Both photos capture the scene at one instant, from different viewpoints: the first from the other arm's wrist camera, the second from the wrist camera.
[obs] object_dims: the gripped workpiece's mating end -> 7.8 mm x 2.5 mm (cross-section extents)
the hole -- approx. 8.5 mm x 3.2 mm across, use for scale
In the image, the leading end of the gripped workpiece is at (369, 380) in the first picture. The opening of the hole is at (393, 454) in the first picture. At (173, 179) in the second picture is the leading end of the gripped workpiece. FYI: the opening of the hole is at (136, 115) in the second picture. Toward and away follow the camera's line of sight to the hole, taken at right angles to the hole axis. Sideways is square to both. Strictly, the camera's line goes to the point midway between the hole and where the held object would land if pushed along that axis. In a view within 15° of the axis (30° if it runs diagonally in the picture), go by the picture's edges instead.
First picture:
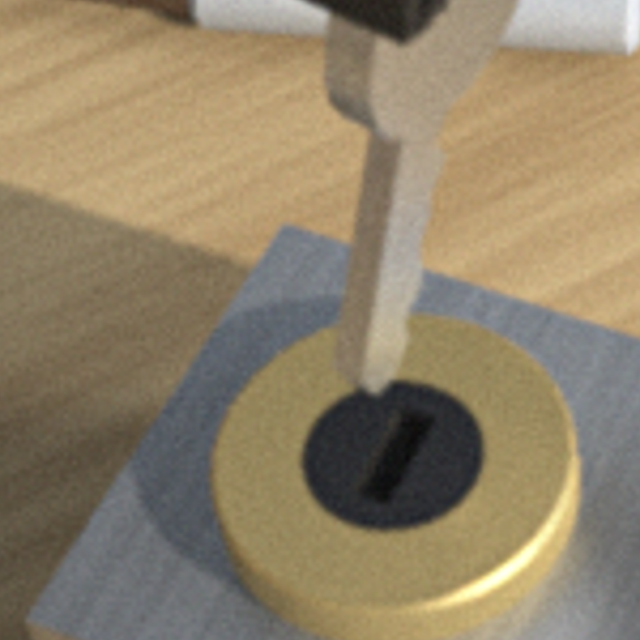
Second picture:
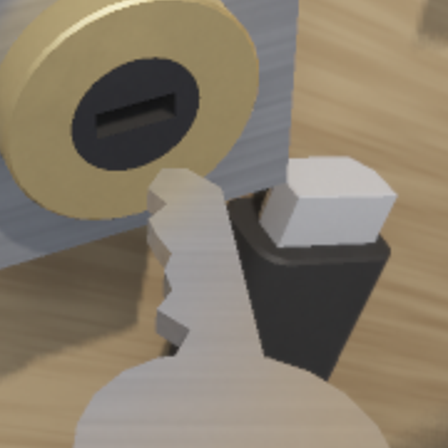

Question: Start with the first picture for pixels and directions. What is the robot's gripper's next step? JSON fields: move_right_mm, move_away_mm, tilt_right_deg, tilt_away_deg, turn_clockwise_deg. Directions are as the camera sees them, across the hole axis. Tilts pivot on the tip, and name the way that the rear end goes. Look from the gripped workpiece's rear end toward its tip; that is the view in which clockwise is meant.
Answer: {"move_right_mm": 0.8, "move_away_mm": -0.7, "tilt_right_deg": -15, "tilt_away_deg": -12, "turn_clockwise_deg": -5}

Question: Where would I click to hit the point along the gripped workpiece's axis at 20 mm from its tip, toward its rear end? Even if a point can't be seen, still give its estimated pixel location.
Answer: (408, 158)

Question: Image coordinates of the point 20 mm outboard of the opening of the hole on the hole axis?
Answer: (367, 293)

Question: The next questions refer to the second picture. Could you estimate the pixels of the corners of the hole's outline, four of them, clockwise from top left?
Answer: (95, 114), (175, 92), (175, 116), (96, 139)

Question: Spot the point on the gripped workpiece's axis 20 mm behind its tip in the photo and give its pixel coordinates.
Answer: (203, 331)

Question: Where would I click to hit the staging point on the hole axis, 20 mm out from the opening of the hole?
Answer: (229, 249)

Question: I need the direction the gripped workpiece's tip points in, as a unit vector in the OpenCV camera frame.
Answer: [0.02, -0.49, 0.87]

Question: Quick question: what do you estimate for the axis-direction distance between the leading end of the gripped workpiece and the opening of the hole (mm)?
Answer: 9.0

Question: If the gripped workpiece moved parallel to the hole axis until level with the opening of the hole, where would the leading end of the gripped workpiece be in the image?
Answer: (135, 124)

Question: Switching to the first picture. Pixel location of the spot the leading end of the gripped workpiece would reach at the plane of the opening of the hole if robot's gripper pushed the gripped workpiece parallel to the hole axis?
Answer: (381, 449)
